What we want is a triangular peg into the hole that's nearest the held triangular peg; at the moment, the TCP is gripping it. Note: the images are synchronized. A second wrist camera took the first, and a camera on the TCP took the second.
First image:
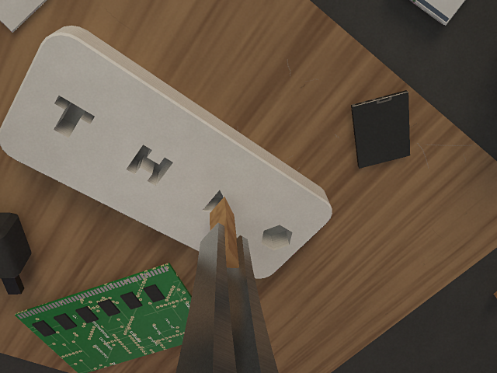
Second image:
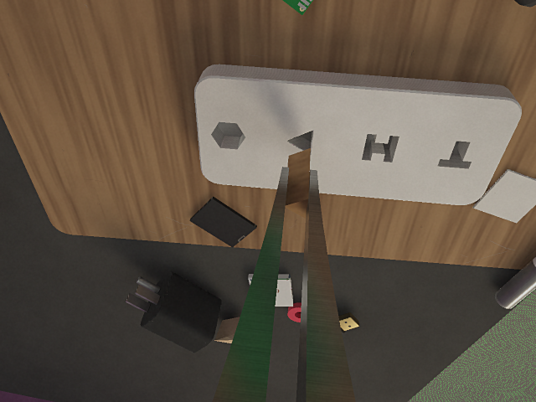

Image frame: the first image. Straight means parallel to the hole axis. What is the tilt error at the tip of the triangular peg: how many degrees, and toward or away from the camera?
1.5° away from the camera

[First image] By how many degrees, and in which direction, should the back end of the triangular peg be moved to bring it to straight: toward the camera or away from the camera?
1.5°, away from the camera

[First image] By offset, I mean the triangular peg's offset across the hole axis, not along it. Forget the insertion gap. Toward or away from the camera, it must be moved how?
Away from the camera

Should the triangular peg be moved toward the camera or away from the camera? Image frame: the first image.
away from the camera

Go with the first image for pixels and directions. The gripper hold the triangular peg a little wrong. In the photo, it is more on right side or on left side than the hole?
Right side

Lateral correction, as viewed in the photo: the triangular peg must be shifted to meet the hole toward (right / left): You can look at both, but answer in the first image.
Left
